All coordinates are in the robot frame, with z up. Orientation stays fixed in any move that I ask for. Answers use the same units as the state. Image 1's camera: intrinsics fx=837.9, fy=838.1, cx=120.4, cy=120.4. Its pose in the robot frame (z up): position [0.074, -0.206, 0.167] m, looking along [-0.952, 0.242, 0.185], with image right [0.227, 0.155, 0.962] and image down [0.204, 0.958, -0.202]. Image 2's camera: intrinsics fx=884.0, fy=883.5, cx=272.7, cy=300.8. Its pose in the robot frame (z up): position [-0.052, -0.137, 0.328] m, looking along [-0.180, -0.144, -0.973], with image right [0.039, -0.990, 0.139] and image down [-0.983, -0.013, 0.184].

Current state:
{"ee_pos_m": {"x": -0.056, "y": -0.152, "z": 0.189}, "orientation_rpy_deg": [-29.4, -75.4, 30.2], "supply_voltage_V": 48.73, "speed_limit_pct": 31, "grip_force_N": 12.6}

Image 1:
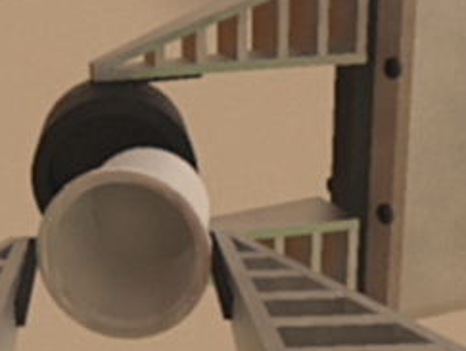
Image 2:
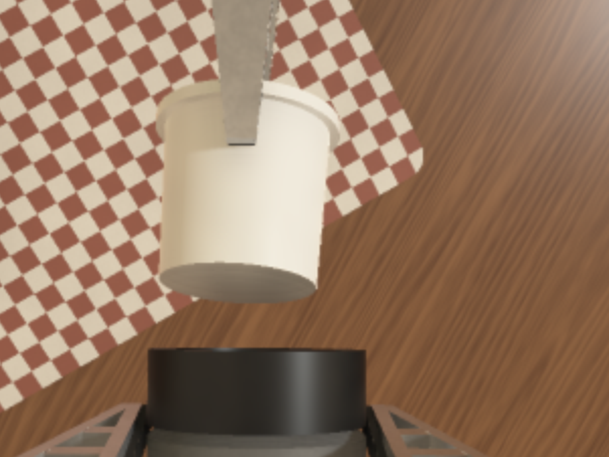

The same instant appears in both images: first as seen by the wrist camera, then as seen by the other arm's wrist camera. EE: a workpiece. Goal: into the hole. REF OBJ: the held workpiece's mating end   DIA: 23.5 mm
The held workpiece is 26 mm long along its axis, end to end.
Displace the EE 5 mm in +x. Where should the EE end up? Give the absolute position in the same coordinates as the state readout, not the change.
{"x": -0.051, "y": -0.152, "z": 0.189}
